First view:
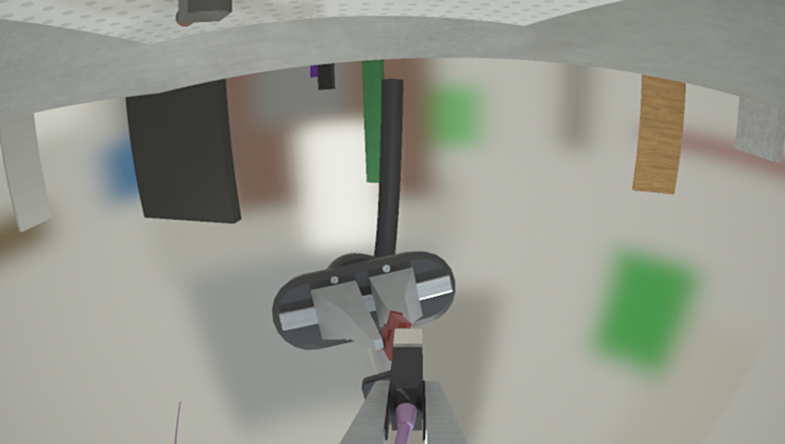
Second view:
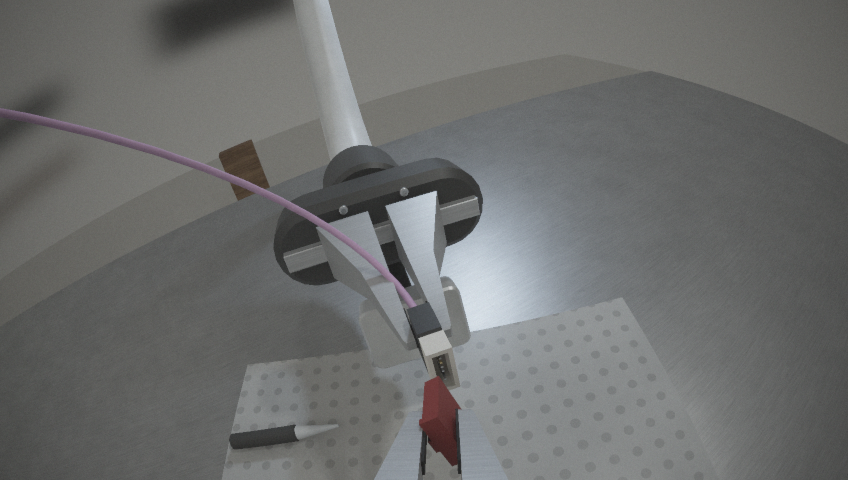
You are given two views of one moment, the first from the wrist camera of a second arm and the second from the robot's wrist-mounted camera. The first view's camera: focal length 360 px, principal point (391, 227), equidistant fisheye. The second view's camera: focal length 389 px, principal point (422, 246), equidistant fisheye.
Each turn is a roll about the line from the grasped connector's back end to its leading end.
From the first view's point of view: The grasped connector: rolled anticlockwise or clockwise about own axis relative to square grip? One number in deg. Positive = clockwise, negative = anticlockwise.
27
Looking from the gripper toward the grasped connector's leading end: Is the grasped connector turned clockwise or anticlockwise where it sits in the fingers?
anticlockwise
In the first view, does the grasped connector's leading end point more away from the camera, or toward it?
toward
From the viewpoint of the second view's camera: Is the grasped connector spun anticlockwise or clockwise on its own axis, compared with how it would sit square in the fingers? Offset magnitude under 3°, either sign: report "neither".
anticlockwise
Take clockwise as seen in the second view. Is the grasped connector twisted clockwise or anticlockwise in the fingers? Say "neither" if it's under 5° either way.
anticlockwise
